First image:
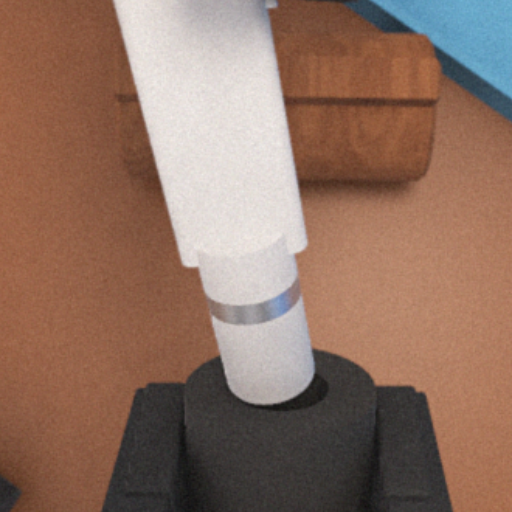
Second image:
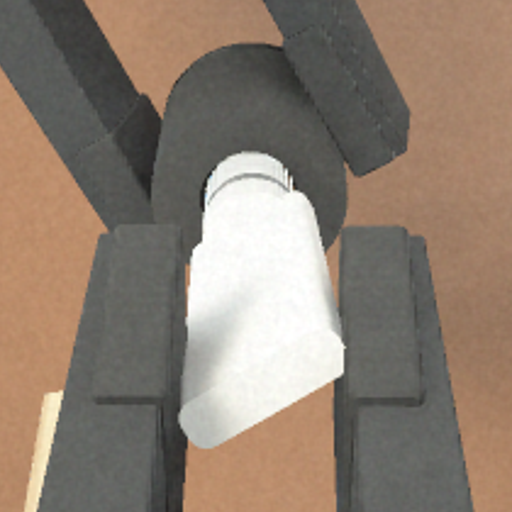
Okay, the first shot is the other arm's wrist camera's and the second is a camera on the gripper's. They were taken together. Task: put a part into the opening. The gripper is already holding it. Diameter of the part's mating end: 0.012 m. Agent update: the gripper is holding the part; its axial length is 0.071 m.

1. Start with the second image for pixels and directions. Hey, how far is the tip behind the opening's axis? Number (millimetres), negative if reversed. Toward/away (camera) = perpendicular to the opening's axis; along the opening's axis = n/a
-2.0

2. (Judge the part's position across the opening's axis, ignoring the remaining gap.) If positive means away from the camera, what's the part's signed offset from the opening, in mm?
-2.0 mm

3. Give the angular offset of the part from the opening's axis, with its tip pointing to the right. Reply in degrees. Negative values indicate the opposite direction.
-2

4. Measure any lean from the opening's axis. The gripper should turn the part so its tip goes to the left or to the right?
So the tip goes to the right.

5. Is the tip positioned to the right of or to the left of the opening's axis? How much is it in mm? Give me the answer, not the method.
Right, 0.1 mm

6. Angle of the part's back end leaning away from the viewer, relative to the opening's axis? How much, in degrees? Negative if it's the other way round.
-15

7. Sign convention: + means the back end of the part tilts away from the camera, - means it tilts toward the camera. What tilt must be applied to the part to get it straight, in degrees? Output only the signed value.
+15

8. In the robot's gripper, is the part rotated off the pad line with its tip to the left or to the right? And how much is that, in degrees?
Left, 2°

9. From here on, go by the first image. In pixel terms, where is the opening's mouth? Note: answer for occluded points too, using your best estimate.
(280, 387)

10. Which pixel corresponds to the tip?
(271, 376)

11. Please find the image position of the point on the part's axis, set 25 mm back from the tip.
(237, 217)

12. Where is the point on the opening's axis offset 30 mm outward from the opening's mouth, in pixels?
(282, 176)

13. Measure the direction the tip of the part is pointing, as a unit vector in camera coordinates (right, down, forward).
[0.15, 0.81, 0.56]

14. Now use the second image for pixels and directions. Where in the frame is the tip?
(250, 195)

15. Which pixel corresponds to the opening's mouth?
(249, 199)

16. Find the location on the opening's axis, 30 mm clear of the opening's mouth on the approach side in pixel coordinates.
(243, 323)

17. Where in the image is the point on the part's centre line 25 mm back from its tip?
(253, 245)

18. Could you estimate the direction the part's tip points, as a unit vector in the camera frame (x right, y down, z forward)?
[-0.04, -0.17, 0.98]

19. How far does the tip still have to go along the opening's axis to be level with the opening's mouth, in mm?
2.5 mm

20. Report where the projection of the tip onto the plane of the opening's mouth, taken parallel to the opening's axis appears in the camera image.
(250, 186)

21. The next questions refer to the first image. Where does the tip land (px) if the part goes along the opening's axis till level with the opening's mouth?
(271, 392)

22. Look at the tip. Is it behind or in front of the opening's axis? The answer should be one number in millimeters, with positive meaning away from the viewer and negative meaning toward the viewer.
-1.6

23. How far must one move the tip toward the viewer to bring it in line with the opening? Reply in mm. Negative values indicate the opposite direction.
-1.6
